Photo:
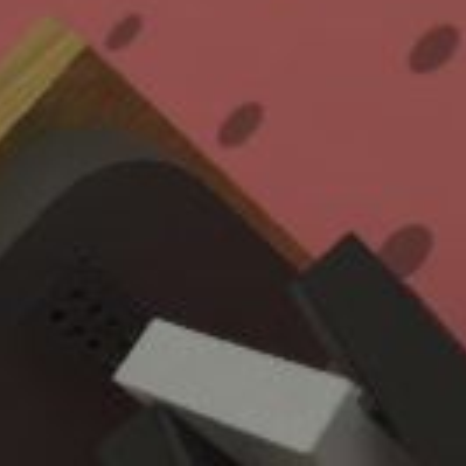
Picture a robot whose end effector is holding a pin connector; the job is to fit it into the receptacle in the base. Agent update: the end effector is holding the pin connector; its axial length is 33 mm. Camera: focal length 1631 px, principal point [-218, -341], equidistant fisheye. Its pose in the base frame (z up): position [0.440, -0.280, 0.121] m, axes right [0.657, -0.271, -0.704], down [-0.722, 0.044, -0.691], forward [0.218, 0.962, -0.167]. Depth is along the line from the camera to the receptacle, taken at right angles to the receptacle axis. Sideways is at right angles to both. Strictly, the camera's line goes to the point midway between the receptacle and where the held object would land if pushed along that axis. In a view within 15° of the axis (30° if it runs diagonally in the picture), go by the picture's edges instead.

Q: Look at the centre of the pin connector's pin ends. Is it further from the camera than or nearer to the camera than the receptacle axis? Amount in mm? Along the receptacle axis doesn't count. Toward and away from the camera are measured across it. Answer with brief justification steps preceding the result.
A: Tip at [123, 362], receptacle at [95, 329]
Gap along the axis ≈ 5.8 mm
Pushed straight in, it lands at [98, 335]
Its miss has a component of 6.9 px further from the camera
Scale that way ≈ 8.95 px/mm
Offset = 6.9 / 8.95 = 0.8 mm
Answer: Further, 0.8 mm
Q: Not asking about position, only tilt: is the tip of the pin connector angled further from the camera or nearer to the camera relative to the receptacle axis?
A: Further
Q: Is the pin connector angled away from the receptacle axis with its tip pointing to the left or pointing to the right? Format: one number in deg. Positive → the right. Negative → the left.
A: -15
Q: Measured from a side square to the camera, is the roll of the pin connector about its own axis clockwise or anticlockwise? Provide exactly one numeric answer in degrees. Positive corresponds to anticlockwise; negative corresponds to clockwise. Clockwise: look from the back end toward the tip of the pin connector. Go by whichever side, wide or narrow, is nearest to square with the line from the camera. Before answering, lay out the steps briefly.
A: Across its tip, its midline runs from [111, 378] to [134, 346]
Square to the camera, that would run from [115, 380] to [130, 344]
So it's rolled about 15° clockwise
Answer: -15
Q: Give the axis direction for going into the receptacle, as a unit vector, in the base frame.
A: [0.11, 0.99, 0.00]
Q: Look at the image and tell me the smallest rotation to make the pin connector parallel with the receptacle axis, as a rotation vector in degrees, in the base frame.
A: [0, 0, -15]
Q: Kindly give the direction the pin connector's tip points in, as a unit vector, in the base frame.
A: [-0.15, 0.99, -0.01]
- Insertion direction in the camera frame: [-0.20, -0.04, 0.98]
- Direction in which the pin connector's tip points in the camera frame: [-0.36, 0.16, 0.92]
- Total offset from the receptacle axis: 0.8 mm
